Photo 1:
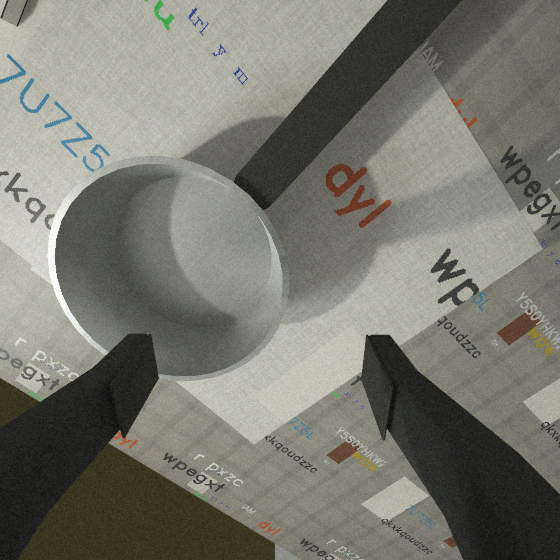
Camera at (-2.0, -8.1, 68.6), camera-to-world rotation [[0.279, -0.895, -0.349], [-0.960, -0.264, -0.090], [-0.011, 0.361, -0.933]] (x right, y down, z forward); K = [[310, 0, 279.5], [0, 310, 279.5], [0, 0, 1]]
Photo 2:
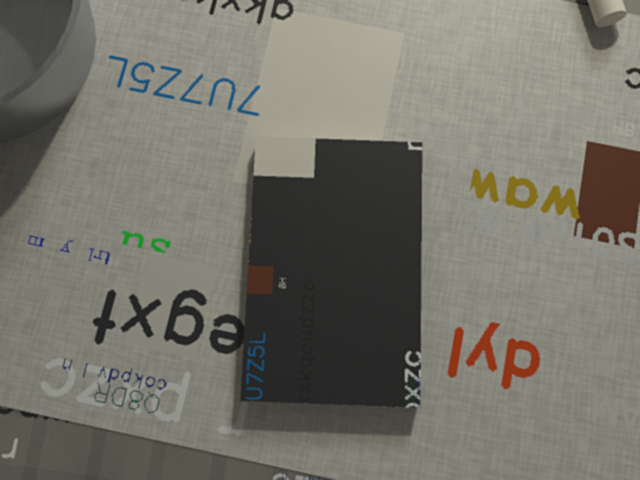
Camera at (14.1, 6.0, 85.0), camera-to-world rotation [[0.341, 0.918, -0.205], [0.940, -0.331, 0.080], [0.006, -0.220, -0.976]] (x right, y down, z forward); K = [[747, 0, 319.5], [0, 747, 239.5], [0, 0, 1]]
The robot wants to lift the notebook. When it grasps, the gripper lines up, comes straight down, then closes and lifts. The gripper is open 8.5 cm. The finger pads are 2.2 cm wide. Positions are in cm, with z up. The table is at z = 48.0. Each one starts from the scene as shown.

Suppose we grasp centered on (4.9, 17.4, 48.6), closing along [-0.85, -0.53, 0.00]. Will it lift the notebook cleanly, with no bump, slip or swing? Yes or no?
No

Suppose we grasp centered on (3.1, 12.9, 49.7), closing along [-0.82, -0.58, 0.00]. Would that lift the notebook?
No
